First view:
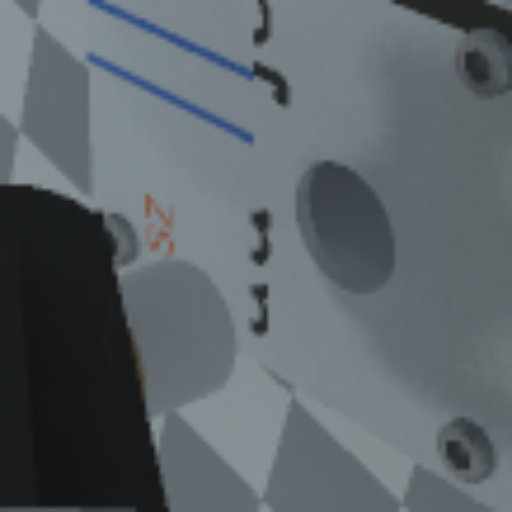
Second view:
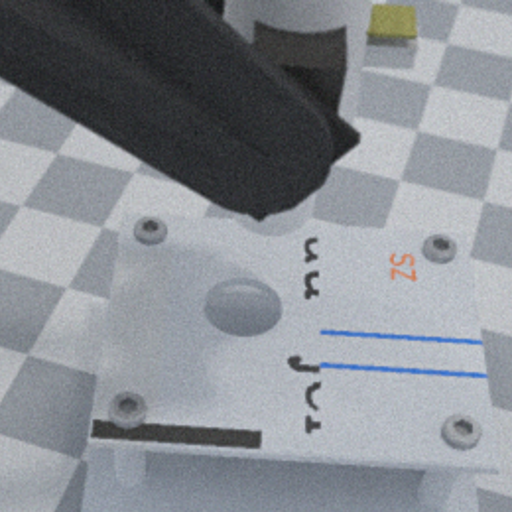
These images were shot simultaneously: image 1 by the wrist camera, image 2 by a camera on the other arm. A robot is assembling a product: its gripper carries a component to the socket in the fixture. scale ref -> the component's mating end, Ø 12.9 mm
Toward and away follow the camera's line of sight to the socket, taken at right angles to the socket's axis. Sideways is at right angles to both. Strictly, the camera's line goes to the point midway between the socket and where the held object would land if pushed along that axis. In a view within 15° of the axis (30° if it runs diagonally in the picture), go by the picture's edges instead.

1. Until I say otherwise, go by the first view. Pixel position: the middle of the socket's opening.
x=343, y=228
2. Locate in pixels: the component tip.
x=191, y=324
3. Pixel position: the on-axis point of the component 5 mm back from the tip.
x=149, y=340
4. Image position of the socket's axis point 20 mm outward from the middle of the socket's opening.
x=185, y=302
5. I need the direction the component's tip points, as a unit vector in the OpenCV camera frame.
[0.80, -0.18, 0.57]
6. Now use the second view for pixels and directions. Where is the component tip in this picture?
x=269, y=206
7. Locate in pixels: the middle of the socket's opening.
x=242, y=306
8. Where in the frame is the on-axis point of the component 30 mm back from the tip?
x=295, y=26
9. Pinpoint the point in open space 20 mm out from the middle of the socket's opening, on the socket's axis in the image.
x=253, y=210
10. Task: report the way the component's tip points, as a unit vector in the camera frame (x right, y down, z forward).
[-0.02, 0.48, 0.88]
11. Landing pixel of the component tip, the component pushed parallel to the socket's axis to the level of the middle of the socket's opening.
x=259, y=286
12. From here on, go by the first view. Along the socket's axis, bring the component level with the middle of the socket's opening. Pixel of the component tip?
x=322, y=261
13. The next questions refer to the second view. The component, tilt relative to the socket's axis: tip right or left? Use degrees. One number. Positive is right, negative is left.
-1
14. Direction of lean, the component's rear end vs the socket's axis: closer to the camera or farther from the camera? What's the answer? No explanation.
Closer
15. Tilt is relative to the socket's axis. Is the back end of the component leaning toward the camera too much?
Yes
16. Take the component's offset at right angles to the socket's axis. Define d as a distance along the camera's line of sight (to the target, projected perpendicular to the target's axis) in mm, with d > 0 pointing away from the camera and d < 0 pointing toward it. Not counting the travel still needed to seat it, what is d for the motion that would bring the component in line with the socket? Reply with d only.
-5.0
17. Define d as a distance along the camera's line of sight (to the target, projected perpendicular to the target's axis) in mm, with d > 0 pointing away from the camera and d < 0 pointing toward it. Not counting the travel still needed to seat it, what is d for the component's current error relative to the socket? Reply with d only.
5.0
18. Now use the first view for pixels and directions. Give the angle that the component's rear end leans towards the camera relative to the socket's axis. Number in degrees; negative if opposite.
2
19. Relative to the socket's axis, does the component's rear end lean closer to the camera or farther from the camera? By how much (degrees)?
Closer, 2°
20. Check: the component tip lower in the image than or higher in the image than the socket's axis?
Lower
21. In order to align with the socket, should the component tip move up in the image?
Yes
